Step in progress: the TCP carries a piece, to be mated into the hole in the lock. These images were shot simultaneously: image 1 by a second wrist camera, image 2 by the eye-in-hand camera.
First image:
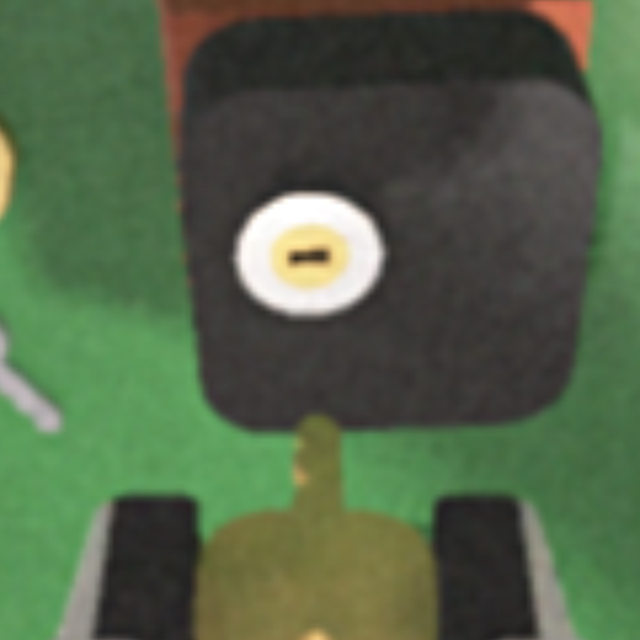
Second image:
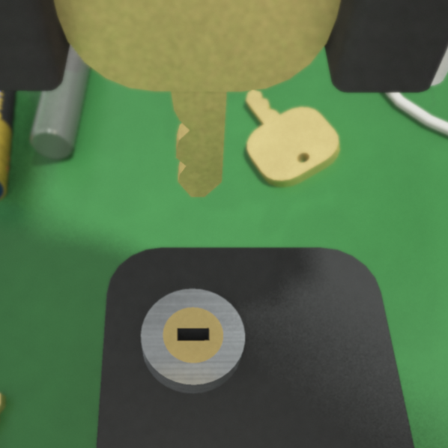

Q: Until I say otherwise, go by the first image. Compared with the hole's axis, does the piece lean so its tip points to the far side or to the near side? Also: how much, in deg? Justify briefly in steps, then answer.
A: If it were straight, the piece would be seen about 42° from end-on
It's seen about 40° from end-on
Its tail end leans 42 - 40 = 2° to the near side, so its tip points to the far side
Answer: 2 degrees to the far side

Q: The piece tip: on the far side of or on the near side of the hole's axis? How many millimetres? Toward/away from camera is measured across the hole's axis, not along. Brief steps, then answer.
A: The first image: tip at [316, 422], hole at [309, 256]
The second image: tip at [197, 189], hole at [193, 334]
Let g be the gap along the axis, d the offset away from the first image's camera, and s the offset to the right in the first image
s ≈ -0.4 mm
In the first image it looks 21.0 mm out along the axis: 0.58 g + 0.81 d = 21.0
In the second image it looks 20.2 mm out along the axis: 0.4 g - 0.91 d + 0.1 s = 20.2
Solving: g = 41.7 mm, d = -3.9 mm
Answer: 3.9 mm to the near side
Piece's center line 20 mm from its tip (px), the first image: [316, 531]
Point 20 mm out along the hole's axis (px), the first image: [314, 340]
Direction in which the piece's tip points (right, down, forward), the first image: [0.00, -0.67, 0.74]
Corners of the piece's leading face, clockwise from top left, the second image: [191, 182], [204, 182], [204, 196], [190, 196]
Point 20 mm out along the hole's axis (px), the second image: [196, 287]
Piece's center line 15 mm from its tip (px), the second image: [197, 102]
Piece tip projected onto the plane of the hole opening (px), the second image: [190, 317]
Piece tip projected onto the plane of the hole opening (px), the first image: [305, 235]
